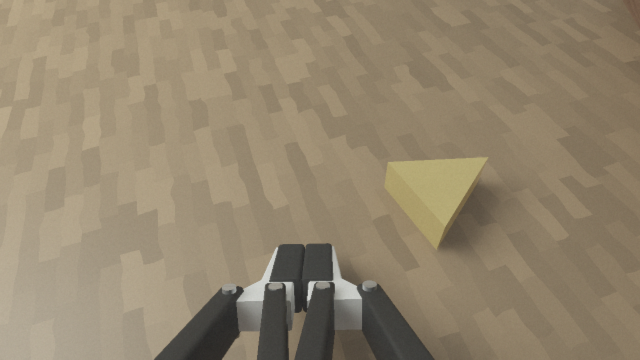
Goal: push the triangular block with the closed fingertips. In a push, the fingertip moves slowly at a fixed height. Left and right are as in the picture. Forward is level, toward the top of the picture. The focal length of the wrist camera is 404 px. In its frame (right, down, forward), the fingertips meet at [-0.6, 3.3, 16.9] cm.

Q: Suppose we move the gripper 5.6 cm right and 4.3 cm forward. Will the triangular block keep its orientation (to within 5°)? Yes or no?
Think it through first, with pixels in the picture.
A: The push goes from [305, 258] to [424, 177].
In the picture, it goes mostly right.
The center of mass is at [436, 192].
The push's line passes above the center of mass.
Pushing right, above the center of mass, turns it clockwise.
Answer: No
